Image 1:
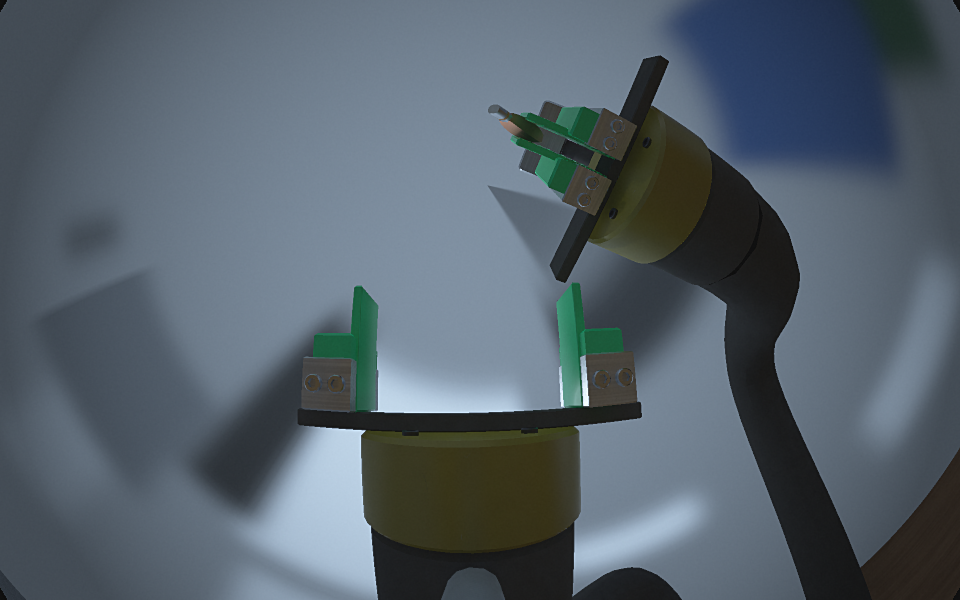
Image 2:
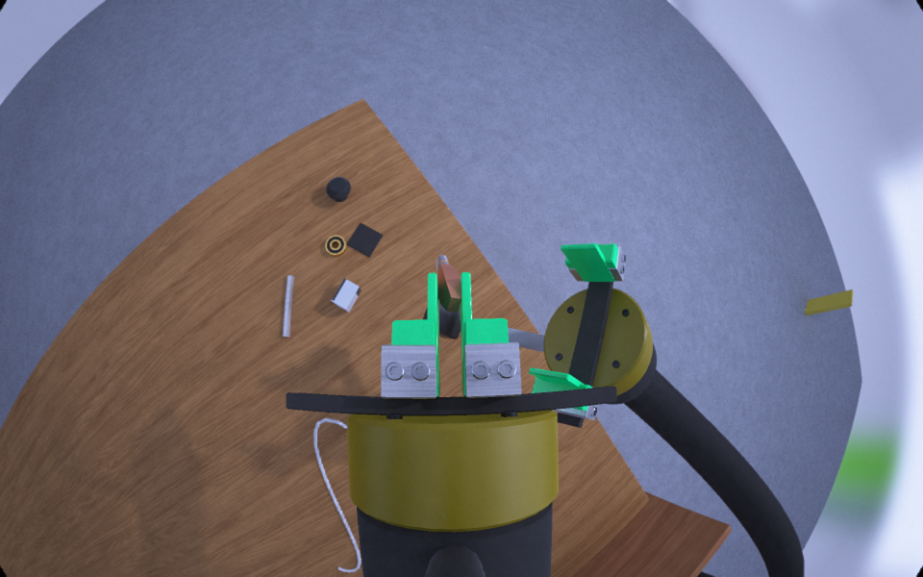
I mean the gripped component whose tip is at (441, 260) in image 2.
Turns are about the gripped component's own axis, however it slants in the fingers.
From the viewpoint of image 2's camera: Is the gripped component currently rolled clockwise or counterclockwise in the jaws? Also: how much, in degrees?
Clockwise, 16°
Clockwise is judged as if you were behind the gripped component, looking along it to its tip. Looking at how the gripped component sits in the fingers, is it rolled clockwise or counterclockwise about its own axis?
Clockwise
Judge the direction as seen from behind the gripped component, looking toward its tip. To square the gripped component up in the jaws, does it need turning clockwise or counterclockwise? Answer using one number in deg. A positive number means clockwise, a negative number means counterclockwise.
-16
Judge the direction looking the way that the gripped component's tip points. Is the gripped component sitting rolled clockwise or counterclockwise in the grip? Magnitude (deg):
Clockwise, 16°
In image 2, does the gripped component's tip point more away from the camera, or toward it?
Away
